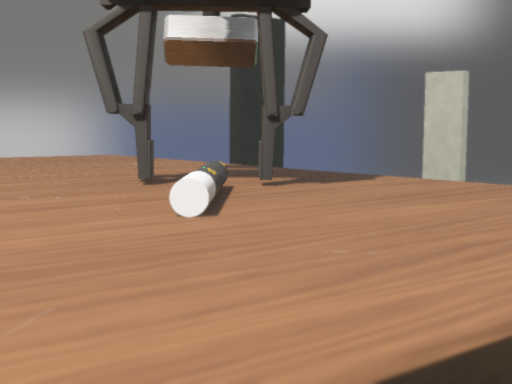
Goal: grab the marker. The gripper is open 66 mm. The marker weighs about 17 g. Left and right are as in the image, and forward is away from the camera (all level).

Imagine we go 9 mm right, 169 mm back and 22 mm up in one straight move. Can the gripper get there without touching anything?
Yes
